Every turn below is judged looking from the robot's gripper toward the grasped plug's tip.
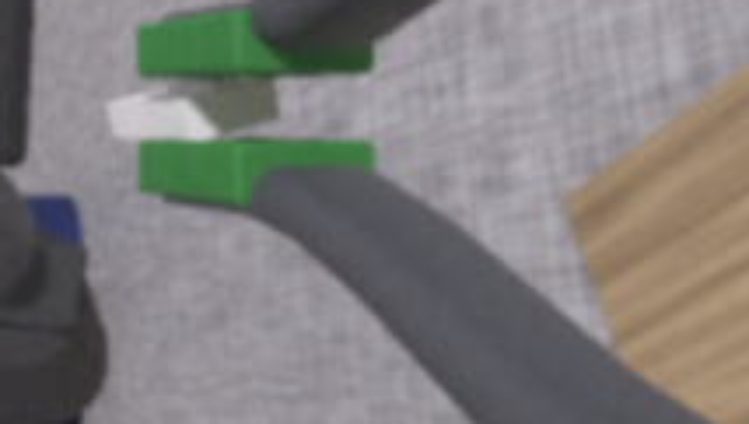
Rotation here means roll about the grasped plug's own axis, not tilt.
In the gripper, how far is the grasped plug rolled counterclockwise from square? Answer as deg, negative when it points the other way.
13
